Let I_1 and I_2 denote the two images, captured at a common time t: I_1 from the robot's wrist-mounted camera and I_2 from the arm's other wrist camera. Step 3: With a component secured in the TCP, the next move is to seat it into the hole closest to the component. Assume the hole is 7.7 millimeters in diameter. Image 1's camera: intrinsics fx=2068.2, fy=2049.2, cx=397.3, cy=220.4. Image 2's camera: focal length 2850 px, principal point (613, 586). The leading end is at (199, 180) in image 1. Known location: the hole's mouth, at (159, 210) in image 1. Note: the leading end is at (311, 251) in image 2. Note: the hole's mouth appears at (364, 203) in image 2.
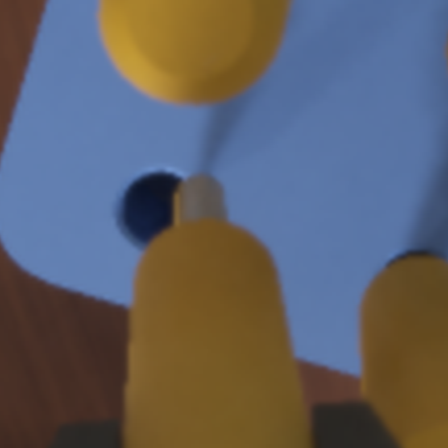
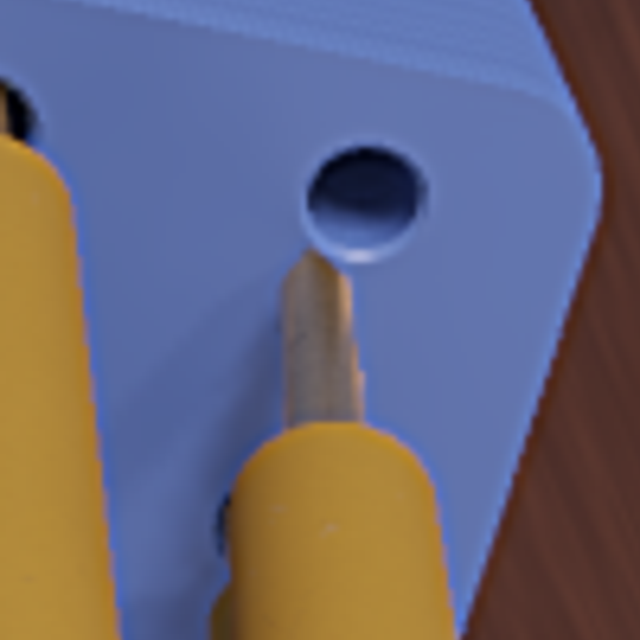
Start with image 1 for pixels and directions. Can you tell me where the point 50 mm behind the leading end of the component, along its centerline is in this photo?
(210, 336)

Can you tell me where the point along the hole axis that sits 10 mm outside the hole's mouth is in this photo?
(151, 229)

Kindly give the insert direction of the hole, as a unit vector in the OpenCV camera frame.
[-0.03, -0.18, 0.98]

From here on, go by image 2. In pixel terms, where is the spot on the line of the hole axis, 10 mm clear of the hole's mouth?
(384, 272)

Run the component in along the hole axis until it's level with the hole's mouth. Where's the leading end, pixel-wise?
(310, 249)

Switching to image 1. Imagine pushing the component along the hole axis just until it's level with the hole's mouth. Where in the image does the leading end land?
(199, 179)

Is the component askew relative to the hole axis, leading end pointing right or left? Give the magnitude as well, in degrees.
Left, 4°

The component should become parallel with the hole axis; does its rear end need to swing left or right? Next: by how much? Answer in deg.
Left, 4°

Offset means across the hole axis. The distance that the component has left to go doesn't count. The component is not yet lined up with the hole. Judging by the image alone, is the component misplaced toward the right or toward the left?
Toward the right

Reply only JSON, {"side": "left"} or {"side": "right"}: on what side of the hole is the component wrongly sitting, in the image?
{"side": "right"}

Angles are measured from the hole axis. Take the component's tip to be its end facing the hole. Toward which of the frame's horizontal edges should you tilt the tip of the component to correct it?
Toward the bottom edge

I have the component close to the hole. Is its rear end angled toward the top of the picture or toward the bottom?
Bottom

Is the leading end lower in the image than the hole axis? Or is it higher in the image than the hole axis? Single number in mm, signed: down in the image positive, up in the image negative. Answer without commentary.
-3.1

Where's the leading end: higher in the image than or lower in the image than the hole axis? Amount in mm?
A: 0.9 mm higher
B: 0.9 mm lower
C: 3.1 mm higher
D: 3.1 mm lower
C
